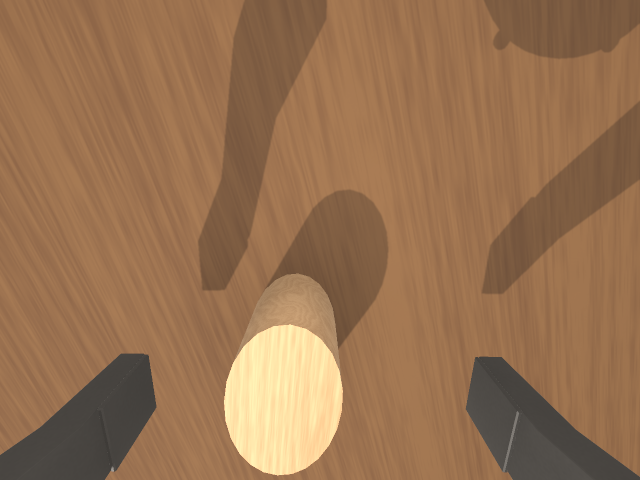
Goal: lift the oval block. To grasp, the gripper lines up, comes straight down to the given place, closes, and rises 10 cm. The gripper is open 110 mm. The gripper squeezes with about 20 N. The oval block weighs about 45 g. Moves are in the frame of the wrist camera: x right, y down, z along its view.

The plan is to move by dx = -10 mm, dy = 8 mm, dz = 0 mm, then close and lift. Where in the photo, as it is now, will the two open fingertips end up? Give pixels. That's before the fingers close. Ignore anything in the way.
(123, 403) and (440, 405)

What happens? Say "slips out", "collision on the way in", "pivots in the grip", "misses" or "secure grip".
secure grip
